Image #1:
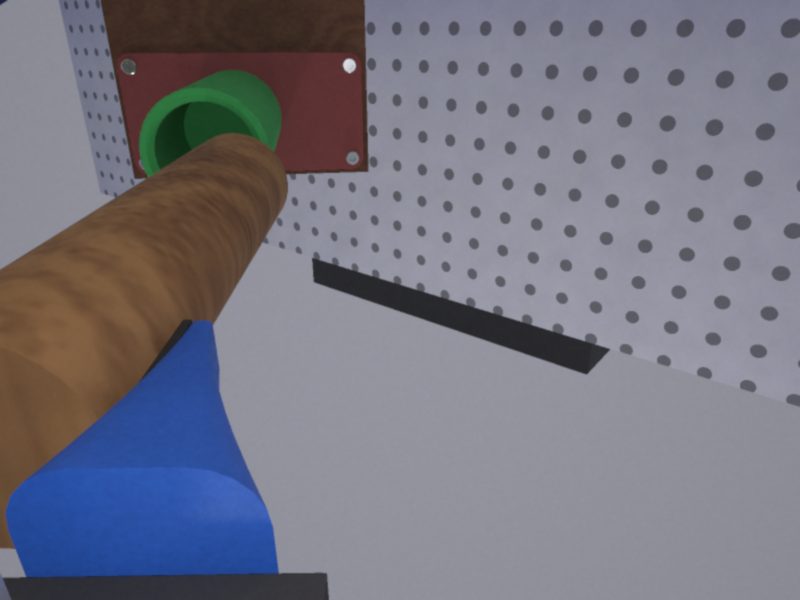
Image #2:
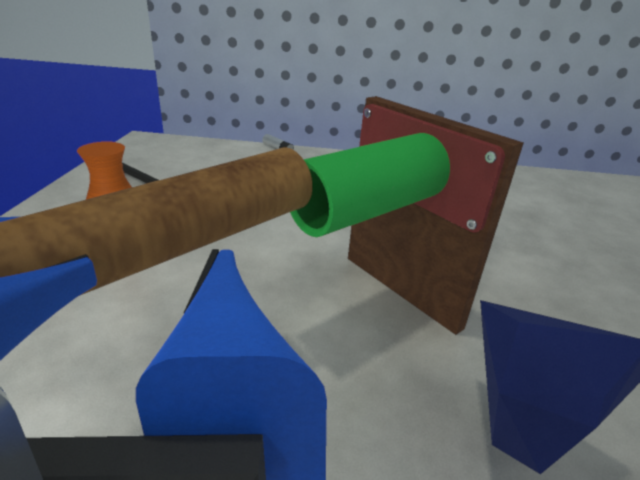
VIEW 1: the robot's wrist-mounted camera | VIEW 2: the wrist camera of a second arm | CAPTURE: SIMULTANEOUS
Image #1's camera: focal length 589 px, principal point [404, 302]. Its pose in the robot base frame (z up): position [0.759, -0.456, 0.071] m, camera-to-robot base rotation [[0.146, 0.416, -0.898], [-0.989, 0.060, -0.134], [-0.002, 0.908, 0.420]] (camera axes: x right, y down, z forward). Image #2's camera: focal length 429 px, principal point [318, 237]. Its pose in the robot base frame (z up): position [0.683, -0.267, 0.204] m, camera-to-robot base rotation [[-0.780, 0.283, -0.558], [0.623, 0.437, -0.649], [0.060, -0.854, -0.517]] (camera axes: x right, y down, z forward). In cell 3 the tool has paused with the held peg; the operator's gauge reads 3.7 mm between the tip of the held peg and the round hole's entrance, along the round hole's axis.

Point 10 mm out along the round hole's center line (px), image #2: [290, 204]
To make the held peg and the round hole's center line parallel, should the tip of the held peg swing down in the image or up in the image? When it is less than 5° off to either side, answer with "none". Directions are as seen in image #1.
none
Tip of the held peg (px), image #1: [238, 183]
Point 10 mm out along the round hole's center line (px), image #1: [200, 160]
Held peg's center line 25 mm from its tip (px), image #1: [218, 204]
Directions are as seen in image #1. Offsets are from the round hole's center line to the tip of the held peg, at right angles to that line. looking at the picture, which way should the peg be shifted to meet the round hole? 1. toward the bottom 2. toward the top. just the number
2
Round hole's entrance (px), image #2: [306, 199]
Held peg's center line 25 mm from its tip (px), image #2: [250, 191]
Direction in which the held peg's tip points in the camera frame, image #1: [-0.02, -0.43, 0.90]
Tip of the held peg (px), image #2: [290, 178]
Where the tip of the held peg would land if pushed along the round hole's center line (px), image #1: [239, 180]
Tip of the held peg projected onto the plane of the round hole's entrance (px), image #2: [296, 177]
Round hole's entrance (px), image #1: [205, 154]
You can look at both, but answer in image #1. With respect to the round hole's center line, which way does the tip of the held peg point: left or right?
Right
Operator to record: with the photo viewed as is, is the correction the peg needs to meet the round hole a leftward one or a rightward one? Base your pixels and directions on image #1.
Leftward
